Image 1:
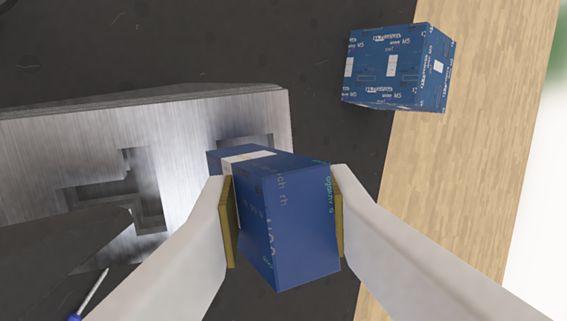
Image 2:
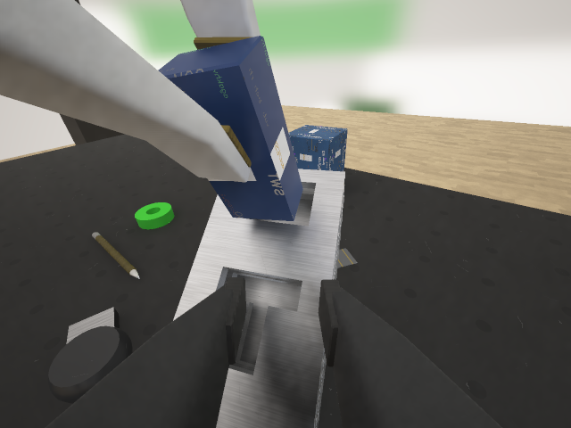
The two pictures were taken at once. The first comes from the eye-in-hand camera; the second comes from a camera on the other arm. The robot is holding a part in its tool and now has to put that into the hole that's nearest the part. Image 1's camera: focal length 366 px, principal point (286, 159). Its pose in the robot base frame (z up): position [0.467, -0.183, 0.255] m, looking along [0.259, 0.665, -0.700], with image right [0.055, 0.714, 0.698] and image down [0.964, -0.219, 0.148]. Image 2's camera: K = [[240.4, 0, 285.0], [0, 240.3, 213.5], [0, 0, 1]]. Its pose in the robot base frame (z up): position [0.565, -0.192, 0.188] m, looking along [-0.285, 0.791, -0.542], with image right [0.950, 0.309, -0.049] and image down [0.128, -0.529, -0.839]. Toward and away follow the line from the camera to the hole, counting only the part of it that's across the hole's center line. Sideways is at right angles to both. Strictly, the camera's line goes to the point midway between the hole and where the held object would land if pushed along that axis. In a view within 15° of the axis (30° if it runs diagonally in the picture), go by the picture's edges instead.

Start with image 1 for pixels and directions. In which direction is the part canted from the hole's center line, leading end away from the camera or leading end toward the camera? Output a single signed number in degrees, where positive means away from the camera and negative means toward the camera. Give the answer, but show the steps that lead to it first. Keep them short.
Leading end at (234, 183)
50 mm back along its center line: (277, 210)
If it were straight, that would be at (244, 233)
The difference has a component of 10.4 px toward the camera
At about 2.75 px/mm, that's 10.4 / 2.75 = 3.8 mm
Its rear end leans asin(3.8 / 50) = 4° that way, so its leading end points away from the camera
So: +4
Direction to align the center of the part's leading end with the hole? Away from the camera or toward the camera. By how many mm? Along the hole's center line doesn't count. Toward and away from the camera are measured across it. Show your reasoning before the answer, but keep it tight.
Image 1: leading end at (234, 183), hole at (249, 176)
Image 2: leading end at (268, 204), hole at (278, 200)
Let g be the gap along the axis, d the offset away from image 1's camera, and s the offset to the right in image 1
s ≈ -7.8 mm
In image 1 it looks 0.7 mm out along the axis: 0.33 g + 0.94 d + 0.06 s = 0.7
In image 2 it looks 0.3 mm out along the axis: 0.51 g - 0.38 d + 0.77 s = 0.3
Solving: g = 10.5 mm, d = -2.5 mm
So: Away, 2.5 mm
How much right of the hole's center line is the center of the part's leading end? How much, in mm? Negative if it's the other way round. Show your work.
Leading end at (234, 183), hole at (249, 176)
Gap along the axis ≈ 10.6 mm
Pushed straight in, it lands at (232, 176)
Its miss has a component of 16.3 px left
Scale that way ≈ 2.08 px/mm
Offset = 16.3 / 2.08 = 7.8 mm
So: -7.8
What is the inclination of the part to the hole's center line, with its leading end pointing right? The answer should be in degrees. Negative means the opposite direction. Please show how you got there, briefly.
Leading end at (234, 183)
50 mm back along its center line: (277, 210)
If it were straight, that would be at (244, 233)
The difference has a component of 37.8 px right
At about 3.06 px/mm, that's 37.8 / 3.06 = 12.4 mm
Its rear end leans asin(12.4 / 50) = 14° that way, so its leading end points left
So: -14
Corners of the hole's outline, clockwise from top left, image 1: (215, 140), (273, 133), (280, 209), (226, 218)
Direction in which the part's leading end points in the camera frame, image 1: [-0.42, -0.12, 0.90]
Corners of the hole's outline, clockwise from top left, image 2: (252, 178), (316, 182), (308, 226), (240, 218)
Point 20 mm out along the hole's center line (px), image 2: (270, 181)
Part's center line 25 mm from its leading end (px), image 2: (252, 167)
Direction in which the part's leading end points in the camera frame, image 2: [0.24, 0.63, 0.74]
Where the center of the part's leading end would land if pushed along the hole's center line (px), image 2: (273, 212)
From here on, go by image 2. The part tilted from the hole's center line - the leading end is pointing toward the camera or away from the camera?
Toward
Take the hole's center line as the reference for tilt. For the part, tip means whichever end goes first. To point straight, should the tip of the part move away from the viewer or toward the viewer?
away
